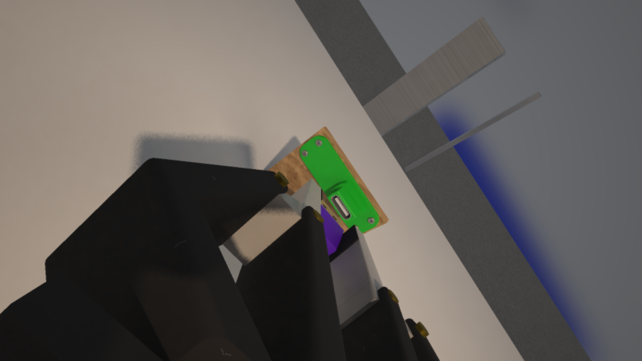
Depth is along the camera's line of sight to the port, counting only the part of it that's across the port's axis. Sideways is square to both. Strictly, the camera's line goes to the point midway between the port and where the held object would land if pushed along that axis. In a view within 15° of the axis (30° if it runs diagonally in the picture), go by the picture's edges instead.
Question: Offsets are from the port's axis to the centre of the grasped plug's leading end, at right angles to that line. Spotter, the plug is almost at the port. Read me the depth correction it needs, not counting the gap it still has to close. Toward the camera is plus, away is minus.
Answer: -21.9 mm
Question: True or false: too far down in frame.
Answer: False
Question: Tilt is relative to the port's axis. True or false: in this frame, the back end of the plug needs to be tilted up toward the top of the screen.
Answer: True
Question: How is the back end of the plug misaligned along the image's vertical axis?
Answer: Tilted down
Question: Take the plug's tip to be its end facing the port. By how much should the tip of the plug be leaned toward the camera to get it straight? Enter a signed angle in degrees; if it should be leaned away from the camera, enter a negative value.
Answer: 9°
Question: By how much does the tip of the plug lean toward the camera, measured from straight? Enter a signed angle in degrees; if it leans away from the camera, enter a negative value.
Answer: -9°
